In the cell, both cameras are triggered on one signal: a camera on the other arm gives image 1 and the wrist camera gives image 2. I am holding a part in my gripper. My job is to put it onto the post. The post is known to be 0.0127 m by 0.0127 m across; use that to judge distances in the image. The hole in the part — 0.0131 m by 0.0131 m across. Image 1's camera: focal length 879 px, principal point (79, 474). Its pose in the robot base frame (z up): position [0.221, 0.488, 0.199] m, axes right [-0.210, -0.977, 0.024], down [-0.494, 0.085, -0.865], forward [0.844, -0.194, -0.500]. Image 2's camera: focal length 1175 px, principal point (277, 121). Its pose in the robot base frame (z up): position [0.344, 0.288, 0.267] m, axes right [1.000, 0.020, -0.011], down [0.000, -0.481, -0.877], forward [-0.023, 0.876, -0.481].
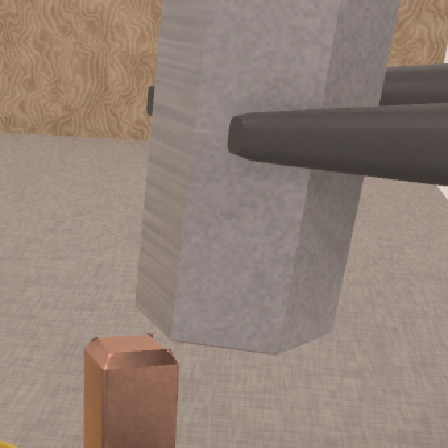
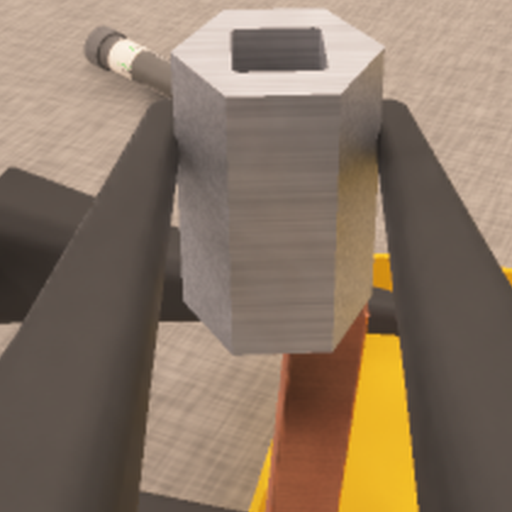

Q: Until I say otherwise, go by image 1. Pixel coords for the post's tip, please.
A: (130, 343)

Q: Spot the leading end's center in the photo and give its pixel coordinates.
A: (231, 320)

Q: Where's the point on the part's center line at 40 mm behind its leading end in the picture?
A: (274, 24)

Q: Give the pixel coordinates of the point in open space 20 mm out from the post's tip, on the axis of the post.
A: (134, 215)

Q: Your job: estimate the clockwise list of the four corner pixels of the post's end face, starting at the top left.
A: (91, 336), (151, 332), (172, 350), (108, 355)

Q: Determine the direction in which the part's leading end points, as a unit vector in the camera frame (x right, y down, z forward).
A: [-0.06, 0.87, 0.48]

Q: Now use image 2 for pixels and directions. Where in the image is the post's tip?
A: (331, 282)

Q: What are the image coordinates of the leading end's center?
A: (278, 299)

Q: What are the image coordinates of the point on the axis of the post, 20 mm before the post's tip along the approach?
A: (344, 183)

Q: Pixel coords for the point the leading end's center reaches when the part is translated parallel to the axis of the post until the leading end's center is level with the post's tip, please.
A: (275, 326)

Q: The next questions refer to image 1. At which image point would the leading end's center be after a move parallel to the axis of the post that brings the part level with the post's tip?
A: (228, 354)

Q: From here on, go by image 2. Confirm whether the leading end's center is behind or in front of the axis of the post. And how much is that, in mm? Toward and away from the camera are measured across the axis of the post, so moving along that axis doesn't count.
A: in front, 13.7 mm

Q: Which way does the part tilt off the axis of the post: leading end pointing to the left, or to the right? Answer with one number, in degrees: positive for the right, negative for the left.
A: 5

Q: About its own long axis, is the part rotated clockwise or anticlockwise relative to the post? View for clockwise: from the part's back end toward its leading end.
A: anticlockwise

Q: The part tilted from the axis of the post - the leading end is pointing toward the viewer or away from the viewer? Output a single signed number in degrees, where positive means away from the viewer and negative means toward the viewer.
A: 3

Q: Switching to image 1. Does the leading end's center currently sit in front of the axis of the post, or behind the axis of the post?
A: in front

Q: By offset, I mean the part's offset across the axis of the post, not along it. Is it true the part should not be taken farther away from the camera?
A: No

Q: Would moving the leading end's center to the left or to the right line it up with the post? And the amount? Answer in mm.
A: left, 15.4 mm

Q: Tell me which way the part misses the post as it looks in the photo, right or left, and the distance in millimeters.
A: Right, 15.4 millimeters
